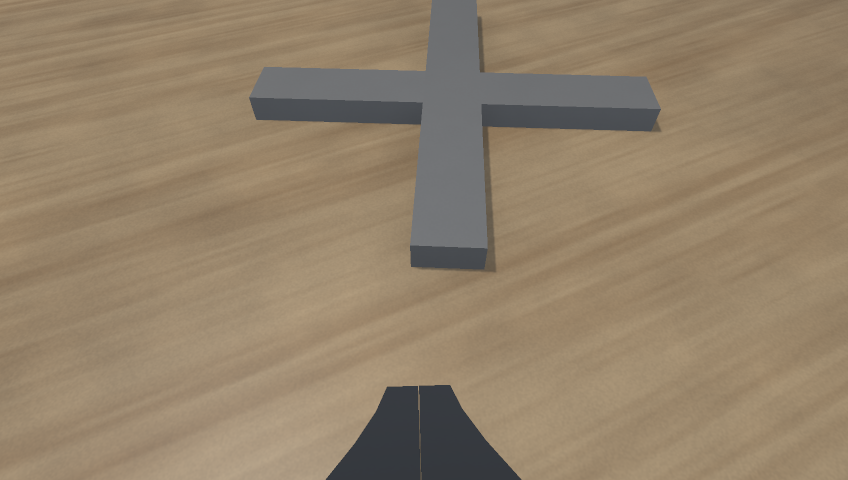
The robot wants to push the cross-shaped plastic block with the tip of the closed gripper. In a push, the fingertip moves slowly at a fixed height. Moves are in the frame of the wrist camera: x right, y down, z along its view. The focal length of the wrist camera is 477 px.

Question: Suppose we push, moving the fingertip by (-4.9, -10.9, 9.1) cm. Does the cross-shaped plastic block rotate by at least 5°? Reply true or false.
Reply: true

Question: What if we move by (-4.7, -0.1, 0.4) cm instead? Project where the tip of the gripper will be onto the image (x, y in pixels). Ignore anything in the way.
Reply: (217, 409)
